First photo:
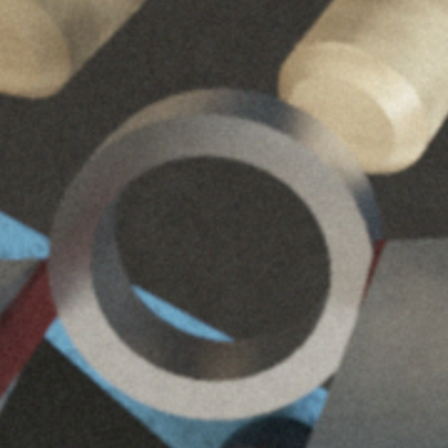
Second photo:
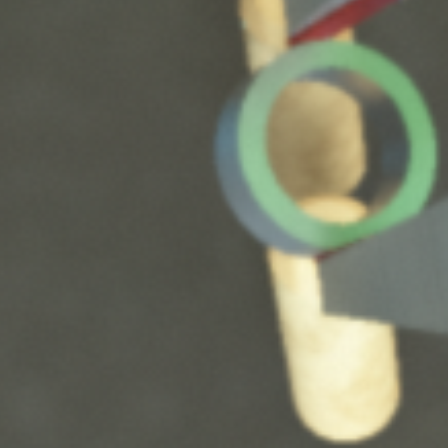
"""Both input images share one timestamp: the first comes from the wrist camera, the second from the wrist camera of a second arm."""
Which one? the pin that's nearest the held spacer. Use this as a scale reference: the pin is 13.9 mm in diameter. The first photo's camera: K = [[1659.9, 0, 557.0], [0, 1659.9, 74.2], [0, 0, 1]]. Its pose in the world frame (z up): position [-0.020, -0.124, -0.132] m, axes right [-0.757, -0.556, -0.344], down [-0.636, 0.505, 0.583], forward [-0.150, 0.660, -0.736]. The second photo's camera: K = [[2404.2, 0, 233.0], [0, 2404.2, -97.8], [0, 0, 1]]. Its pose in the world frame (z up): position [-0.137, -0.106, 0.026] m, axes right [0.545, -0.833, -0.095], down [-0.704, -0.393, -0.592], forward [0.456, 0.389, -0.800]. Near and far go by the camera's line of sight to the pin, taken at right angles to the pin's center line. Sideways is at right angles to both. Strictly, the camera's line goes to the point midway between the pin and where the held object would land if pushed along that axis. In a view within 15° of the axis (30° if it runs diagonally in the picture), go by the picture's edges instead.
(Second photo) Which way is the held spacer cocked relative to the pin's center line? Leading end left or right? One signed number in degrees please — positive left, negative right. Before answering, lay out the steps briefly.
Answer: Leading end at (312, 156)
10 mm back along its center line: (346, 140)
If it were straight, that would be at (306, 110)
The difference has a component of 36.1 px right
At about 9.07 px/mm, that's 36.1 / 9.07 = 4.0 mm
Its back end leans asin(4.0 / 10) = 24° that way, so its leading end points left
Answer: 24
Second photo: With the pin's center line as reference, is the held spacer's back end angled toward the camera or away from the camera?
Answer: Toward
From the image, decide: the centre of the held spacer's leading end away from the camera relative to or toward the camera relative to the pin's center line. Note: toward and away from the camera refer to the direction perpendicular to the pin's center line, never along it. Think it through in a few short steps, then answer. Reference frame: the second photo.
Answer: The second photo: leading end at (312, 156), pin at (325, 238)
The first photo: leading end at (229, 235), pin at (341, 123)
Let g be the gap along the axis, d the offset away from the second photo's camera, and s the offset to the right in the second photo
s ≈ -0.2 mm
In the second photo it looks 9.3 mm out along the axis: 0.48 g + 0.88 d = 9.3
In the first photo it looks 12.1 mm out along the axis: 0.74 g + 0.37 d - 0.56 s = 12.1
Solving: g = 15.0 mm, d = 2.4 mm
Answer: Away
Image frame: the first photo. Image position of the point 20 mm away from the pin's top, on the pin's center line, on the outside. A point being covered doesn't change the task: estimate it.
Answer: (224, 285)
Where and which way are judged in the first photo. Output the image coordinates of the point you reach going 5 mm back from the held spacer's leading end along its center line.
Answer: (217, 257)
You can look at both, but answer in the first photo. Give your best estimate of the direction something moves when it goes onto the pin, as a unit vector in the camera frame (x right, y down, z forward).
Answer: [0.34, -0.58, 0.74]
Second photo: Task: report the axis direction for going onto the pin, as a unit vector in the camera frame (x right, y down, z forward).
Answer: [0.09, 0.59, 0.80]
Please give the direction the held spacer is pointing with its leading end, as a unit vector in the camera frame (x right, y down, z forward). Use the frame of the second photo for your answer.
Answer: [-0.35, 0.28, 0.90]
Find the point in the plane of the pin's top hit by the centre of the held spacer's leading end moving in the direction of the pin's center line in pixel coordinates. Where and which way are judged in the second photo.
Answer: (320, 220)
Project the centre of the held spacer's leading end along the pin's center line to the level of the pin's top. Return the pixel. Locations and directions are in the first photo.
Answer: (315, 120)
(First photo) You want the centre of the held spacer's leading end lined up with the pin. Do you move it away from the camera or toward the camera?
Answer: Toward
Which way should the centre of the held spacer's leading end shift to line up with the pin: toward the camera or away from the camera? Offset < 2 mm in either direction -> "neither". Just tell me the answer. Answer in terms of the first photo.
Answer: neither
